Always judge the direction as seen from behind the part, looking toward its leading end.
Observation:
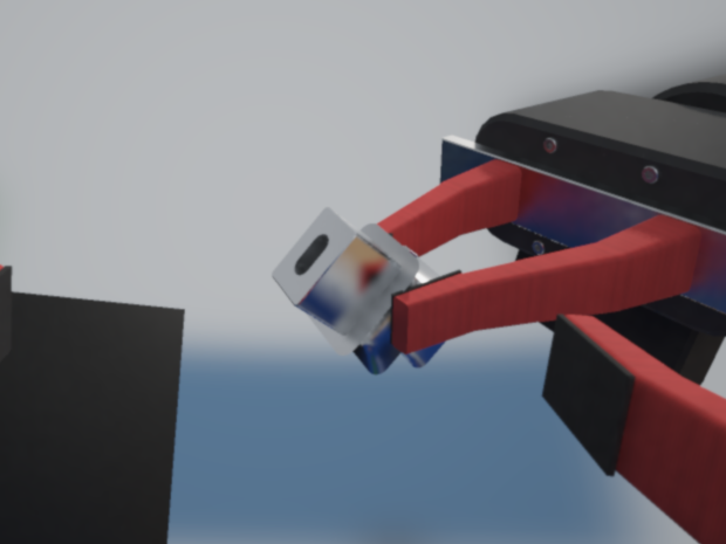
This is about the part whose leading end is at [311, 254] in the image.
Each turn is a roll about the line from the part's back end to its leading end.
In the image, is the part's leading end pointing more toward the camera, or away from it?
Toward
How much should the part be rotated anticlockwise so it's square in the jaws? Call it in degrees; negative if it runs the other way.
-8
